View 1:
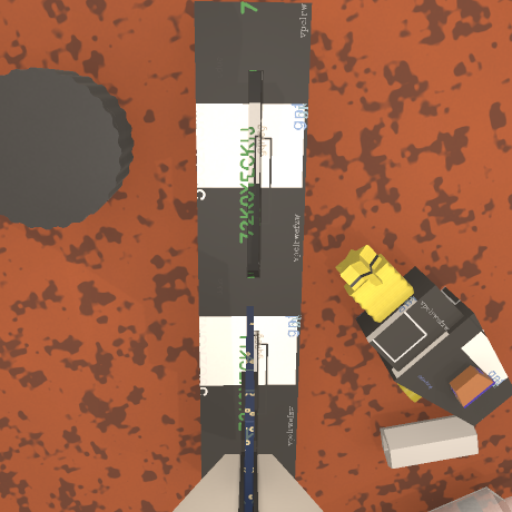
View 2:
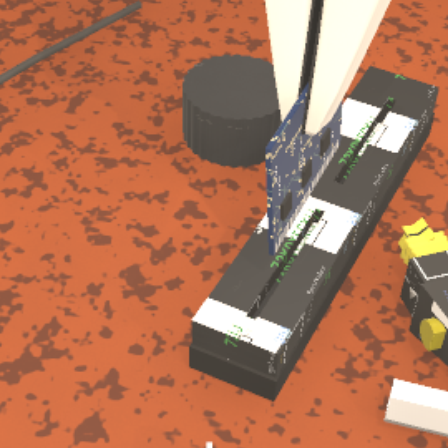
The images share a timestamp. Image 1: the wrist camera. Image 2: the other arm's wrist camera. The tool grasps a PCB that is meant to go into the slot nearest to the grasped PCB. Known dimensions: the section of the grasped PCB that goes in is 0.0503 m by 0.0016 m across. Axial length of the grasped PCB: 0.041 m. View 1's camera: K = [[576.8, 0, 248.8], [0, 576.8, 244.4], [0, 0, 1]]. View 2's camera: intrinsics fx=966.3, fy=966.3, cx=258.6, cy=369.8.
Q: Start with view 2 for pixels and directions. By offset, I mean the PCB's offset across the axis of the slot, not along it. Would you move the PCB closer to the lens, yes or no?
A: Yes
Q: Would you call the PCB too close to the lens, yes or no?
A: No
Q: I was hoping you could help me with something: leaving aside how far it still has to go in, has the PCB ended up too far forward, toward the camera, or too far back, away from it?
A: back
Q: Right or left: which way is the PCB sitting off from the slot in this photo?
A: right
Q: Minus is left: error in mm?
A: 3.4 mm
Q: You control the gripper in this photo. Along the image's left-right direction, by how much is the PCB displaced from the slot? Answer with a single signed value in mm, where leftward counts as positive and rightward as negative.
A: -3.4 mm
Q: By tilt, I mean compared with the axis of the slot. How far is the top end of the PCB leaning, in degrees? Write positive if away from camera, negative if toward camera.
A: -5°
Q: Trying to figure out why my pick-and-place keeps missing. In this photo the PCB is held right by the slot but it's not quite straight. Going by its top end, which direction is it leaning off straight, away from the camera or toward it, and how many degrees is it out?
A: Toward the camera, 5°
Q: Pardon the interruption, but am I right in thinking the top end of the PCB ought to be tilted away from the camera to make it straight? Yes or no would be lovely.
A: Yes
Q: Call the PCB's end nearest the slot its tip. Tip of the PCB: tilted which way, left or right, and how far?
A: 5° to the right
